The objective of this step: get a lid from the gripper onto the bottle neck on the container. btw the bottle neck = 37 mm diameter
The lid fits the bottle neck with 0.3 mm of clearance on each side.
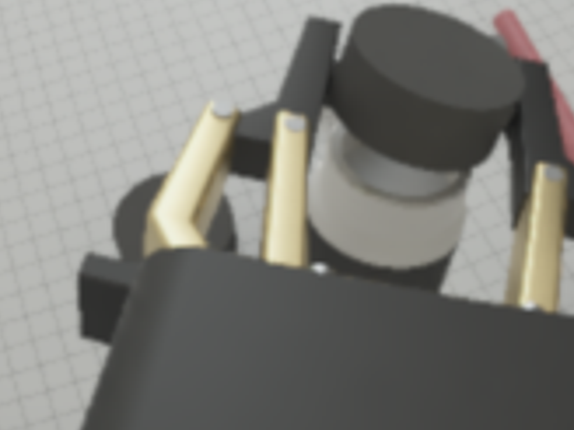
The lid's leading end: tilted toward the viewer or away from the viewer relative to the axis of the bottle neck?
toward

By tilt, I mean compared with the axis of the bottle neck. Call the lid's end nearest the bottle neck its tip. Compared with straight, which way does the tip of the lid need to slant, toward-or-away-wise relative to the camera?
Away from the camera
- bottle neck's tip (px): (401, 153)
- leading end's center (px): (412, 115)
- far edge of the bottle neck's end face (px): (412, 111)
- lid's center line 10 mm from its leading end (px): (426, 81)
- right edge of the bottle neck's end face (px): (470, 171)
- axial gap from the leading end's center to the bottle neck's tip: 14 mm
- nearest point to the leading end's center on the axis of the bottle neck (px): (413, 109)
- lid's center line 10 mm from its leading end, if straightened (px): (421, 82)
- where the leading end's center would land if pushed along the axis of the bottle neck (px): (400, 159)
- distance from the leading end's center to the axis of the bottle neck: 2 mm
